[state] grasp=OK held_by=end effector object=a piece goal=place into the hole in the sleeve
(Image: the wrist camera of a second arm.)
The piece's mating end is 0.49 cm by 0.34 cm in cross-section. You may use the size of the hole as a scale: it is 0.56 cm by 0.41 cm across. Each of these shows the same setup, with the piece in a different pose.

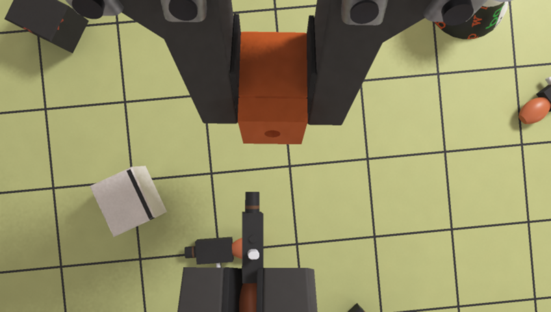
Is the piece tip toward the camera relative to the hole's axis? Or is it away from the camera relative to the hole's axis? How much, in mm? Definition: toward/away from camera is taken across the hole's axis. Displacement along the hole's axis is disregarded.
Toward, 2 mm
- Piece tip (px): (252, 191)

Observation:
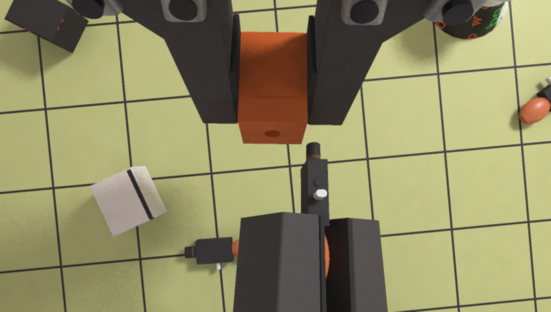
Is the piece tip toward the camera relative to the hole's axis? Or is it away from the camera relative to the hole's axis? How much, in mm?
Toward, 2 mm
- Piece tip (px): (313, 145)

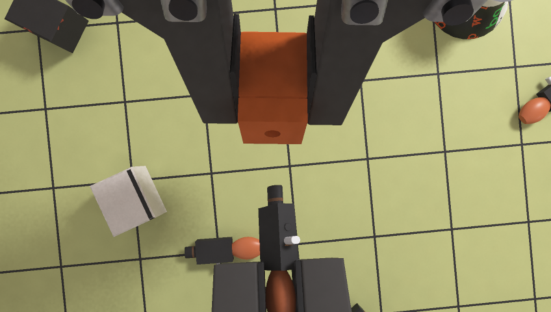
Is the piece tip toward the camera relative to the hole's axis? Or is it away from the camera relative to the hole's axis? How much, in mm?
Away, 1 mm
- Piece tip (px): (274, 186)

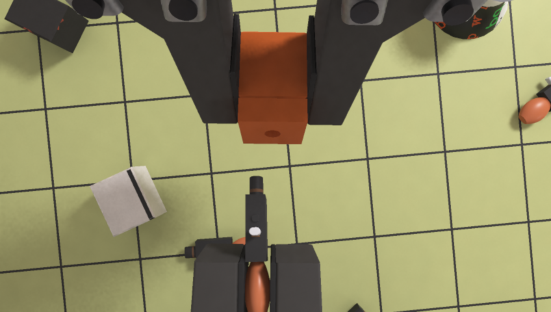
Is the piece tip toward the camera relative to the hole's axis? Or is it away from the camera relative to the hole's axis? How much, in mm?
0 mm
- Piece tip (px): (256, 177)
